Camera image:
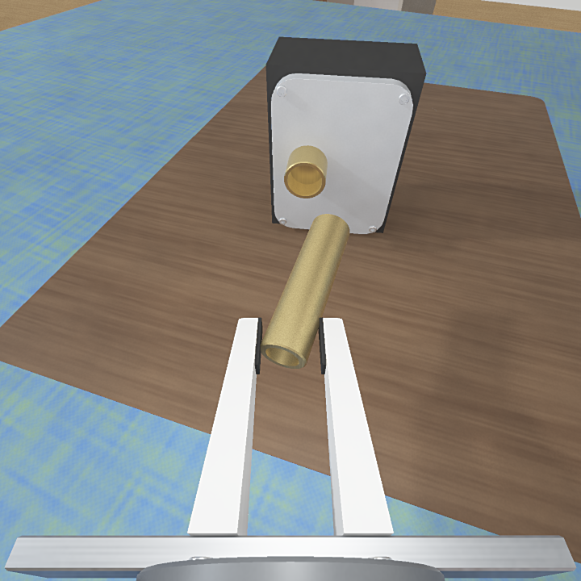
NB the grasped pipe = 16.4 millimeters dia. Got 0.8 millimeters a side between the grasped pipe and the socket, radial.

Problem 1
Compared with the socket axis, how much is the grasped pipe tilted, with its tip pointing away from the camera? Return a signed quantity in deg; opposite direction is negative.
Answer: -5
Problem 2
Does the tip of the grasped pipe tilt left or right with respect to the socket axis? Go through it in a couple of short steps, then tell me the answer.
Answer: Tip at (330, 229)
50 mm back along its center line: (293, 327)
If it were straight, that would be at (322, 327)
The difference has a component of 28.6 px left
At about 2.95 px/mm, that's 28.6 / 2.95 = 9.7 mm
Its rear end leans asin(9.7 / 50) = 11° that way, so its tip points right
So: Right
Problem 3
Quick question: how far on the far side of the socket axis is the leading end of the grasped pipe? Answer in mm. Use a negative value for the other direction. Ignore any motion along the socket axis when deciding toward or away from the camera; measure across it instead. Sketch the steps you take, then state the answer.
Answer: Tip at (330, 229), socket at (304, 181)
Gap along the axis ≈ 42.7 mm
Pushed straight in, it lands at (335, 173)
Its miss has a component of 11.7 px toward the camera
Scale that way ≈ 1.75 px/mm
Offset = 11.7 / 1.75 = 6.7 mm
So: -6.7
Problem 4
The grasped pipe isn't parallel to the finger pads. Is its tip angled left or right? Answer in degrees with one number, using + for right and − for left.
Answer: 19
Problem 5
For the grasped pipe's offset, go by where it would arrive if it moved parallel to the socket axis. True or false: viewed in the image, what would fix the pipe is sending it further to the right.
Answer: False
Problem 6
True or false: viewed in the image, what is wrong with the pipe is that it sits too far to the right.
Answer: True
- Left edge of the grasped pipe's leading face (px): (312, 224)
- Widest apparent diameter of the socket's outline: 35 px
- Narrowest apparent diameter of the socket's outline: 30 px
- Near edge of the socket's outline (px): (306, 165)
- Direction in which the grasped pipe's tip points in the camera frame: [0.32, -0.77, 0.55]
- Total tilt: 12°
